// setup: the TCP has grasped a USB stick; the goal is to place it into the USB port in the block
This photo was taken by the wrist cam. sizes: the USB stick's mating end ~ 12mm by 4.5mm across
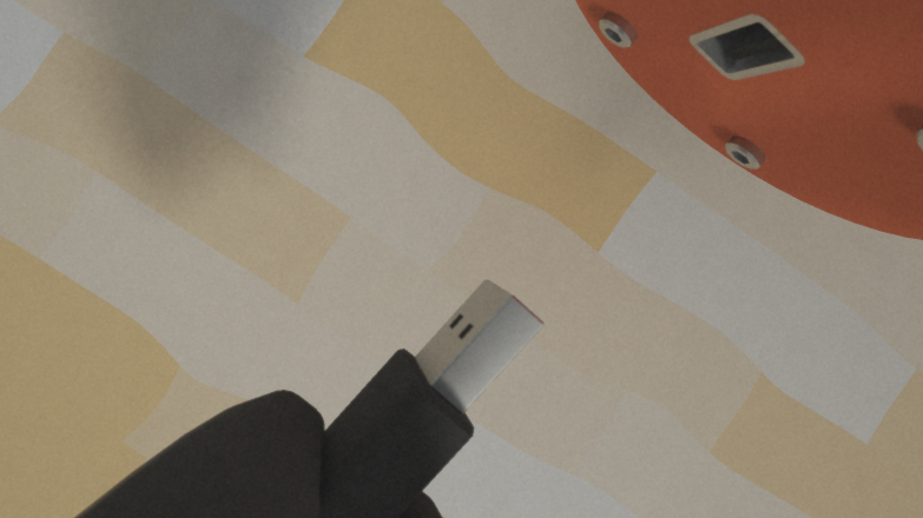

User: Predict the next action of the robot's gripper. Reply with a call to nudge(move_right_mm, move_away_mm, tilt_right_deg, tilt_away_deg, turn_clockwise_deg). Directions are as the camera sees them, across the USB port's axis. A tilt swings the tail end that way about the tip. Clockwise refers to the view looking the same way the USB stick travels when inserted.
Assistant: nudge(0.0, 0.0, 0, 0, 0)
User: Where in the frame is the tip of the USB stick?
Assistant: (514, 299)
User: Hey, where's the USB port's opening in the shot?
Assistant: (742, 49)
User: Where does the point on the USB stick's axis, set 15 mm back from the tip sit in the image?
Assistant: (416, 406)
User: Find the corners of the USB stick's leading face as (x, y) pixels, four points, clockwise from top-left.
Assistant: (485, 277), (512, 294), (546, 324), (515, 304)
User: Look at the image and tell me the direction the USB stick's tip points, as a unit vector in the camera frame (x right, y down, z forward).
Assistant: [0.66, -0.75, -0.06]
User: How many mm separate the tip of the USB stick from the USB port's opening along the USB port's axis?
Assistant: 33.9 mm
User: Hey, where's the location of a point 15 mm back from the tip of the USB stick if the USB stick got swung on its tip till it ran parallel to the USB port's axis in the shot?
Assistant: (416, 405)
